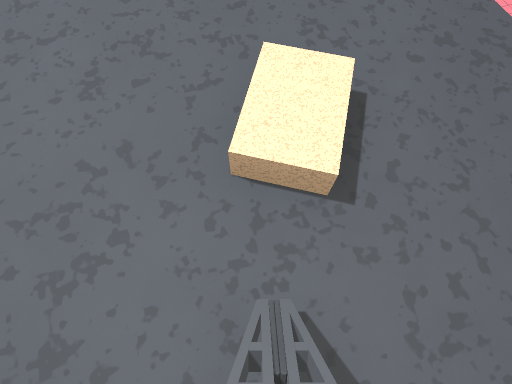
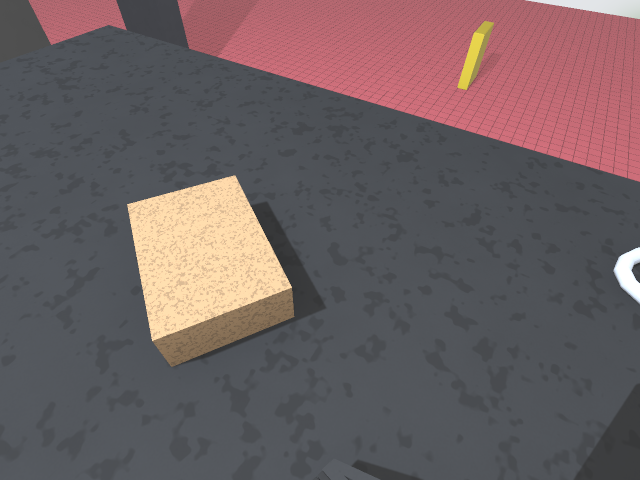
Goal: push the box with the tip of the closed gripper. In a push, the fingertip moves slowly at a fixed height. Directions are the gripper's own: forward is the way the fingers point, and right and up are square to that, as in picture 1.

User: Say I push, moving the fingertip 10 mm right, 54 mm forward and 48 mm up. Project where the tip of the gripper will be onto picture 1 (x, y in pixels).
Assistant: (288, 163)

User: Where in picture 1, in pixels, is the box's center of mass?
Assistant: (294, 115)

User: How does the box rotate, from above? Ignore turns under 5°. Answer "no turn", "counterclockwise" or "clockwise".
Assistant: no turn

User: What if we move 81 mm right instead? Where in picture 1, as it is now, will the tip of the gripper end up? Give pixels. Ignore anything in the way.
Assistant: (459, 307)
